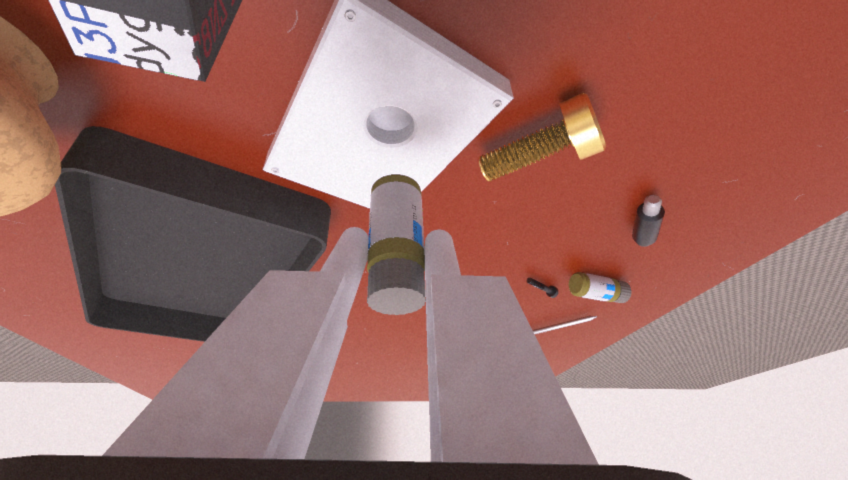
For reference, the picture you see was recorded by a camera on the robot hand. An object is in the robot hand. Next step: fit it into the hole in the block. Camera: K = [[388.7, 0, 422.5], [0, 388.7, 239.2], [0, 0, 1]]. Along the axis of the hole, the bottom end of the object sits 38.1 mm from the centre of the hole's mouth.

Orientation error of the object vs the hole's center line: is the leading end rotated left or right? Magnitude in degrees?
Left, 1°
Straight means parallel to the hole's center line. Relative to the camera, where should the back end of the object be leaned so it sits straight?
Away from the camera
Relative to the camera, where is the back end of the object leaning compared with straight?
Toward the camera
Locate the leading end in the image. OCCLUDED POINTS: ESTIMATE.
(396, 188)
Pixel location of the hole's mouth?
(390, 127)
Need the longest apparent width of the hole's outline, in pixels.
49 px
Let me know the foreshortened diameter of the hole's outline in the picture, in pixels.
38 px
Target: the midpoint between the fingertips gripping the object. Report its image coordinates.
(397, 246)
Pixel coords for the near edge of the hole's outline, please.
(390, 107)
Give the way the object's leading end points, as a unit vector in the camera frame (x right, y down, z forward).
[-0.04, -0.80, 0.59]
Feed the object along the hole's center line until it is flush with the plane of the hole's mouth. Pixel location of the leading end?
(397, 130)
